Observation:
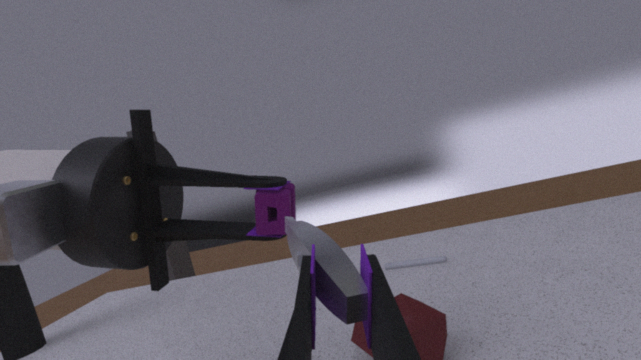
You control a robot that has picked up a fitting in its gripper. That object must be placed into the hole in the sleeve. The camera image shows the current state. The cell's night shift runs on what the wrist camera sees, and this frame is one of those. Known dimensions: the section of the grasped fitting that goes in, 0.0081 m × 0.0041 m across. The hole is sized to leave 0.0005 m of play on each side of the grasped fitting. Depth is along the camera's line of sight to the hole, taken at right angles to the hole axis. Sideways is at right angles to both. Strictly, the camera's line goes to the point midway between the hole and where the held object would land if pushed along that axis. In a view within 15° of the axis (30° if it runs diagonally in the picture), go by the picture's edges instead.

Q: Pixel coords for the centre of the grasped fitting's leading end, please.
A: x=288, y=223
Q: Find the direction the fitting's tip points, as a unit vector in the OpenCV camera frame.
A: [-0.33, -0.19, 0.93]
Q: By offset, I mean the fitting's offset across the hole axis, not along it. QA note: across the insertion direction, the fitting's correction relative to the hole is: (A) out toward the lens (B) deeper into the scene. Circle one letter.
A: B
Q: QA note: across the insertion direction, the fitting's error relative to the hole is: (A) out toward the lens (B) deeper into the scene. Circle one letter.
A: A
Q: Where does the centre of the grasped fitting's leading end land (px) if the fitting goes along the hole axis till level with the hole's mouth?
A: x=291, y=212
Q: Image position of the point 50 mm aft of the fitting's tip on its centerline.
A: x=323, y=266
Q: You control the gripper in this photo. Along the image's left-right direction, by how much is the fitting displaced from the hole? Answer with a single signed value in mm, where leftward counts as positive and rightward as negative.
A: -9 mm
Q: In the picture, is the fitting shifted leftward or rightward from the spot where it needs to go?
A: It's shifted rightward.
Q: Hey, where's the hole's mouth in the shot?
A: x=272, y=214
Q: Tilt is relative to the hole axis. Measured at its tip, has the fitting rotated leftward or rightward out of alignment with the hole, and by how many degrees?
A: Leftward, 18°
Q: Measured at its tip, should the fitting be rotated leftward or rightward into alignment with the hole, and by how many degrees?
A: Rightward, 18°
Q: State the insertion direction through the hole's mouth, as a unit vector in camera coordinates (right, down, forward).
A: [0.00, -0.20, 0.98]
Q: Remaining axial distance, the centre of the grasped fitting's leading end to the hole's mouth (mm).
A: 18 mm
